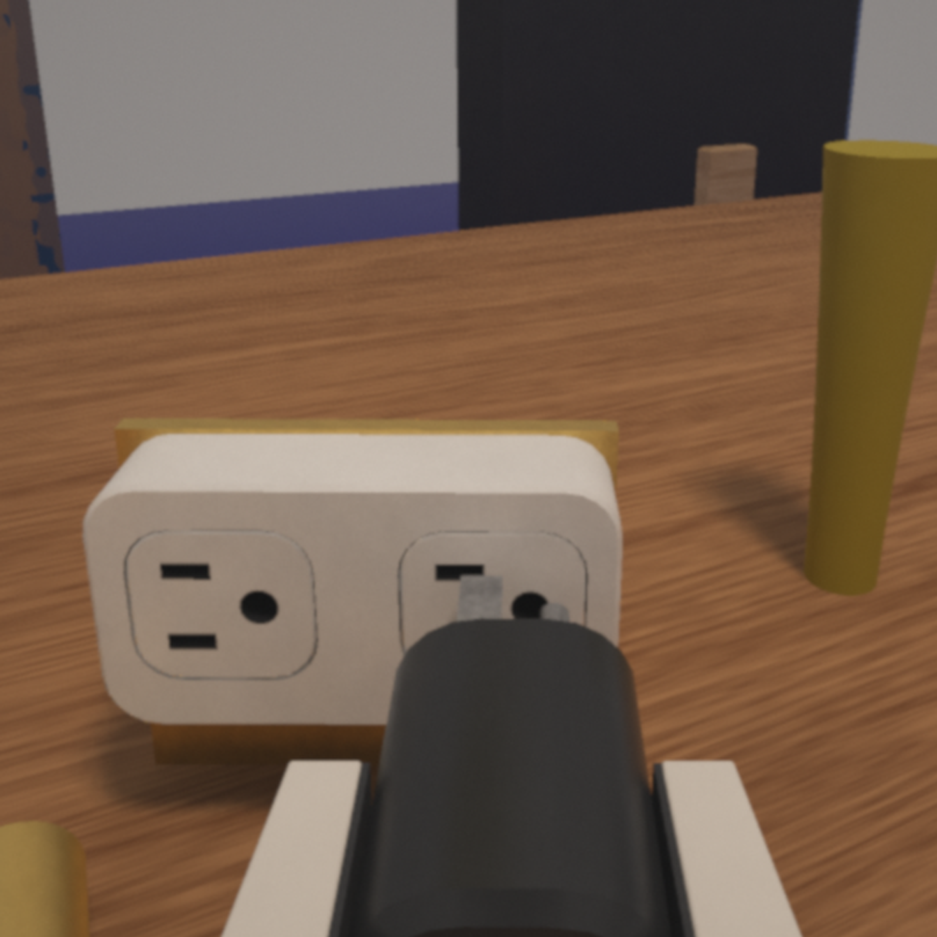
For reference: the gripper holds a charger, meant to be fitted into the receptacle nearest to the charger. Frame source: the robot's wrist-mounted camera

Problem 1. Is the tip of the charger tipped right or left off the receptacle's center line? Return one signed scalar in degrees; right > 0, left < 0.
1

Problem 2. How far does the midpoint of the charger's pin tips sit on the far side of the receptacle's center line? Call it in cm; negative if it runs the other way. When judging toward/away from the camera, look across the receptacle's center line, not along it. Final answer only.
-0.10

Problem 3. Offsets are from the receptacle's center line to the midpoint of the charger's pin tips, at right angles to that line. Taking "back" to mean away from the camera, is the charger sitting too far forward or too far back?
too far forward

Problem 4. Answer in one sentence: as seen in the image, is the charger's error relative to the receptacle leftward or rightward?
Its error is rightward.

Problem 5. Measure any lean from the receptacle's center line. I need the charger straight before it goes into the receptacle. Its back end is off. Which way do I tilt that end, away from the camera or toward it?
Toward the camera.
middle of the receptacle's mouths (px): [492, 608]
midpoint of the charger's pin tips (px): [515, 613]
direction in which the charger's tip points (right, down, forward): [0.01, -0.36, 0.93]
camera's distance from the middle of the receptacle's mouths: 17.1 cm
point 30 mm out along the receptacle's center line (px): [488, 737]
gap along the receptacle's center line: 0.29 cm
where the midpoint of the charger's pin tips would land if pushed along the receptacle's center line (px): [515, 603]
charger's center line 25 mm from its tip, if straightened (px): [516, 720]
